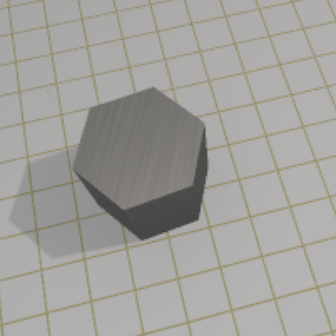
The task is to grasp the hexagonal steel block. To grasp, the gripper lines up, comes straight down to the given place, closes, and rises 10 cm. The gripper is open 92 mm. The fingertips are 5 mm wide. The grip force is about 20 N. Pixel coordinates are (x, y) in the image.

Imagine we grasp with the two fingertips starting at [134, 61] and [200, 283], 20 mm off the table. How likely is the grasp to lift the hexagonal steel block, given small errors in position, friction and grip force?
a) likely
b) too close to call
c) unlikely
a
